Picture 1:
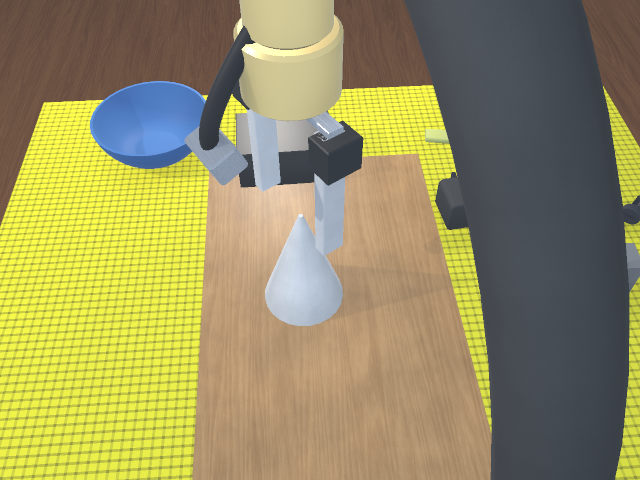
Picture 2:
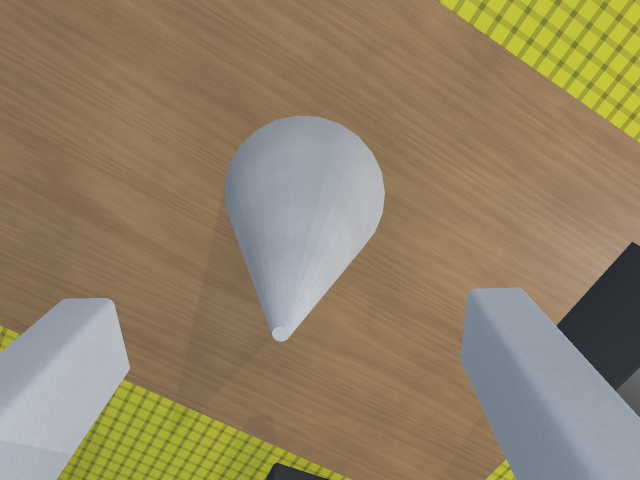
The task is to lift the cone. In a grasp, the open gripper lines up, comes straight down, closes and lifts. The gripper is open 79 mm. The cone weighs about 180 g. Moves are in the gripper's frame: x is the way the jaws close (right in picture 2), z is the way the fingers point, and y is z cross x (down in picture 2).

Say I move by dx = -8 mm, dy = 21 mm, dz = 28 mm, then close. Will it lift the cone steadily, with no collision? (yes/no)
no

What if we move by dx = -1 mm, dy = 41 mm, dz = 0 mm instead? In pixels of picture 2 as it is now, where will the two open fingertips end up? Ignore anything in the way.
(150, 462) and (445, 458)

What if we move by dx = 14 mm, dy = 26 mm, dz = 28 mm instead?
(224, 350) and (474, 345)
